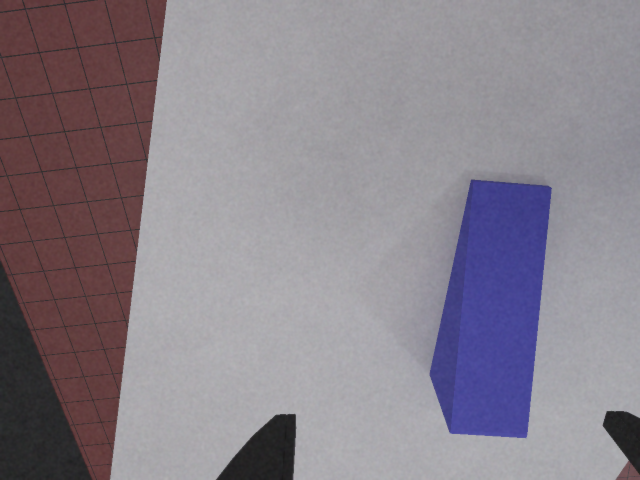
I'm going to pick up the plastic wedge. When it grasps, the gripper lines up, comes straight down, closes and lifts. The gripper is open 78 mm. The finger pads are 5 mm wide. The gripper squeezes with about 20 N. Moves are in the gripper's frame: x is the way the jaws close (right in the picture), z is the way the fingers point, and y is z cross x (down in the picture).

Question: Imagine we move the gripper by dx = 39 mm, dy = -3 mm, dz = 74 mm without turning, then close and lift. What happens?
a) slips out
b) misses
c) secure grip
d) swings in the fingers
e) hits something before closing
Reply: c

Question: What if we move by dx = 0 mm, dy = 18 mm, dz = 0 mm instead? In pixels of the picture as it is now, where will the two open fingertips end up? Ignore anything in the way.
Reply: [297, 471] and [588, 468]

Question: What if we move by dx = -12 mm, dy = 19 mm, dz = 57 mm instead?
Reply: [272, 348] and [475, 346]

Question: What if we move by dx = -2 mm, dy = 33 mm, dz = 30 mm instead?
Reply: [295, 428] and [523, 426]

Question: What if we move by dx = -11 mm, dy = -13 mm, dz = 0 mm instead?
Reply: [249, 378] and [570, 375]

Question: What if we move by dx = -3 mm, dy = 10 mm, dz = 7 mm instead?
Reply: [288, 428] and [570, 425]

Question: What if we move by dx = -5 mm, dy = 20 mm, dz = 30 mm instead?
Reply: [285, 398] and [520, 396]
